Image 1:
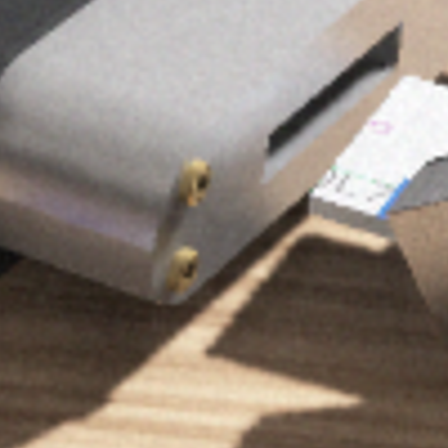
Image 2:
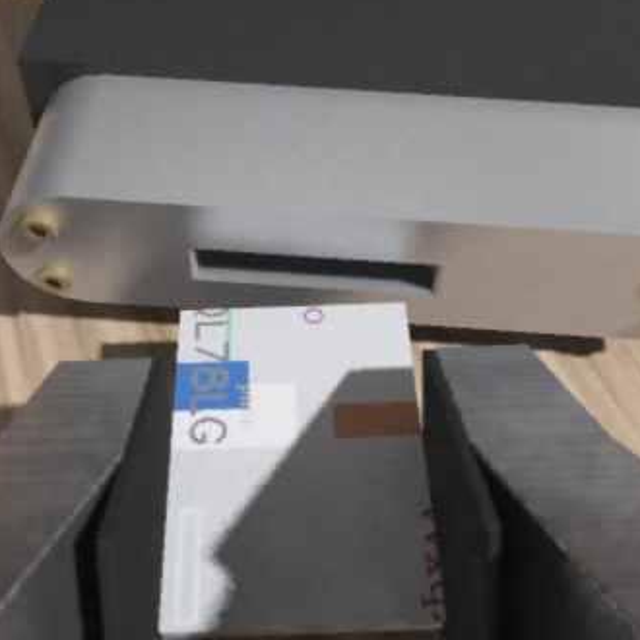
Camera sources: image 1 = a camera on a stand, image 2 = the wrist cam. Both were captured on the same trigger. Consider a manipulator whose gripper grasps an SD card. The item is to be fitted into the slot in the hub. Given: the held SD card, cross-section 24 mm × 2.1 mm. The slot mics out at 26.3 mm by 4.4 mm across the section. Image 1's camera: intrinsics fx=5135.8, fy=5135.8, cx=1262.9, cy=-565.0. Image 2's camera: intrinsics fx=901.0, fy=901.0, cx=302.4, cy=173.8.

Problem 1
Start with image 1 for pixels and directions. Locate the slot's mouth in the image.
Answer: (335, 100)
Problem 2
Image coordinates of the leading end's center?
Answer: (356, 142)
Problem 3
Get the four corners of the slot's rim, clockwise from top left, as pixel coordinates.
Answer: (271, 136), (401, 26), (394, 66), (265, 178)
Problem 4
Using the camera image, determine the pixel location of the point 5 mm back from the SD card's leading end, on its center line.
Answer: (406, 158)
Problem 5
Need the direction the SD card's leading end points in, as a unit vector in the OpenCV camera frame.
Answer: [-0.95, -0.28, 0.11]
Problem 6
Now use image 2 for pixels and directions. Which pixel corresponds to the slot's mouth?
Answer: (315, 272)
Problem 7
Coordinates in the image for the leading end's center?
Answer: (293, 310)
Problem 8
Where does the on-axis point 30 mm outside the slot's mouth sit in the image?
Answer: (295, 549)
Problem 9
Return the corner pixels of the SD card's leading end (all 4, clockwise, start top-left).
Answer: (180, 309), (404, 301), (403, 312), (183, 320)
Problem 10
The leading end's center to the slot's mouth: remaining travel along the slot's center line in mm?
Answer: 4 mm
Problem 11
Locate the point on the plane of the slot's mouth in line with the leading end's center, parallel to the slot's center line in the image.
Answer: (295, 283)
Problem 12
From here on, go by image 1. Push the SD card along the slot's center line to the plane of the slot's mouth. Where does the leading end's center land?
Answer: (321, 129)
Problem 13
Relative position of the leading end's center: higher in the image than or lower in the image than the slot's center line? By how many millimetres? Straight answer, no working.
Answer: lower, 3 mm
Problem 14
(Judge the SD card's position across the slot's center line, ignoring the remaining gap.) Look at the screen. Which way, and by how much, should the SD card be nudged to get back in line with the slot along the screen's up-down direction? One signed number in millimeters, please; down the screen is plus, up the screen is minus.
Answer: -3 mm
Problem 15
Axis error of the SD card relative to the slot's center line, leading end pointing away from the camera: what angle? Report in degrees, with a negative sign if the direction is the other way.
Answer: -6
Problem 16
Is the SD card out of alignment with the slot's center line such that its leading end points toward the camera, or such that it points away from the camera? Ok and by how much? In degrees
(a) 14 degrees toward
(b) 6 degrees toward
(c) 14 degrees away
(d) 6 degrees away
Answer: b
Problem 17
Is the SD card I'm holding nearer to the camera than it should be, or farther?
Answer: It's nearer than it should be.
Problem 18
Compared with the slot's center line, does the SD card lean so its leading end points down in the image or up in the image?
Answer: down
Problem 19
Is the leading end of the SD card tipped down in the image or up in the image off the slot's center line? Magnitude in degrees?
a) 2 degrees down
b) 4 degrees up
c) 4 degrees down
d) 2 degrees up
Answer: a
